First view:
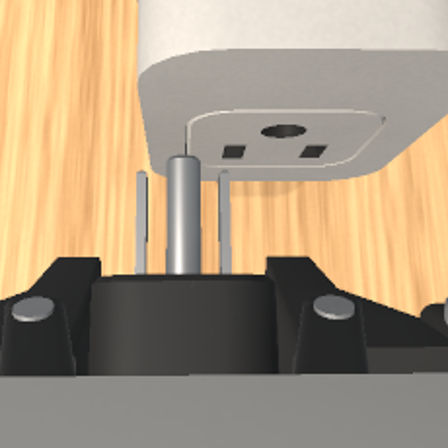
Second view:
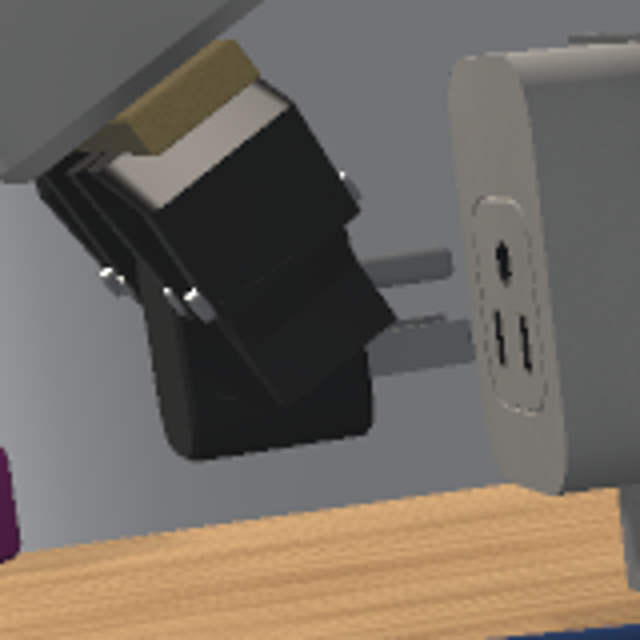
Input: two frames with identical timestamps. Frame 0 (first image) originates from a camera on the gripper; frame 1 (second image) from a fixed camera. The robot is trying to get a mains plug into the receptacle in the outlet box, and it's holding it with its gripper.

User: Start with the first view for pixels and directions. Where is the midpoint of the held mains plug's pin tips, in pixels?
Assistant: (183, 167)

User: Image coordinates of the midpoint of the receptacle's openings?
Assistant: (277, 142)

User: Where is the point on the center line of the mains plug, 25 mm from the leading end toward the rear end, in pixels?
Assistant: (183, 343)

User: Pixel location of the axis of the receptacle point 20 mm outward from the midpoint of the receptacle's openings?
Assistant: (284, 277)

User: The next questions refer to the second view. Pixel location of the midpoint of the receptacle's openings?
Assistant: (508, 305)

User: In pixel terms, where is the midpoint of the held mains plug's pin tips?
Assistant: (454, 302)

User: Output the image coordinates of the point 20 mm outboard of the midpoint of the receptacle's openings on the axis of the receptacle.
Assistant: (372, 322)

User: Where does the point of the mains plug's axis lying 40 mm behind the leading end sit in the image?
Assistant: (184, 342)

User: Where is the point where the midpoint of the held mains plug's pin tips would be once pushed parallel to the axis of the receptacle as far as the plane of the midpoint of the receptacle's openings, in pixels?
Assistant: (480, 299)

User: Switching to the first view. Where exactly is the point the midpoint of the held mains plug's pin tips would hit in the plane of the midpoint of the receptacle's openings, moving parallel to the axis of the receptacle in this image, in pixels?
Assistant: (183, 142)

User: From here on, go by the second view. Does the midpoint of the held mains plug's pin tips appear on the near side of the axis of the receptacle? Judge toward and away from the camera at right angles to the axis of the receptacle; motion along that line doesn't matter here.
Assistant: No

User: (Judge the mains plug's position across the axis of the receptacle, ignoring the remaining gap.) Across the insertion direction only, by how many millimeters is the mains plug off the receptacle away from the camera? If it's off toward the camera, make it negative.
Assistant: +14.4 mm

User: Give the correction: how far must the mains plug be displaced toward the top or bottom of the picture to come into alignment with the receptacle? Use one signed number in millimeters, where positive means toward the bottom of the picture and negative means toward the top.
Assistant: +1.4 mm

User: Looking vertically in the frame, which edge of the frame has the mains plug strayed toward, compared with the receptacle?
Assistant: The top edge
